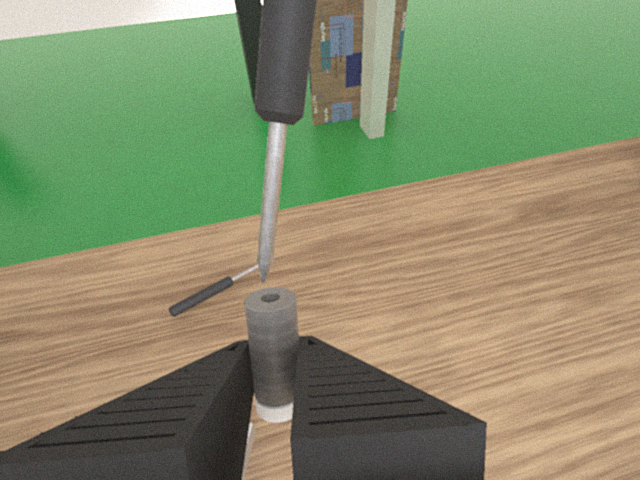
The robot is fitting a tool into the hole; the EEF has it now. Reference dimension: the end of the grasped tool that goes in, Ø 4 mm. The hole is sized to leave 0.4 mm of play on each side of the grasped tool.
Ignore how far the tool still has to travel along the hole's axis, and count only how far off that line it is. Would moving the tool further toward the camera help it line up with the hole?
Yes

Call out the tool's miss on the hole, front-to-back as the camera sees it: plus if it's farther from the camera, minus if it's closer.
+1.7 mm

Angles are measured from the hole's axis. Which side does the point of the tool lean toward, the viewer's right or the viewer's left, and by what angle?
The viewer's left, 9.8°

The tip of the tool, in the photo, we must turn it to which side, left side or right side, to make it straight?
right

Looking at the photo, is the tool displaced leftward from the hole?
Yes
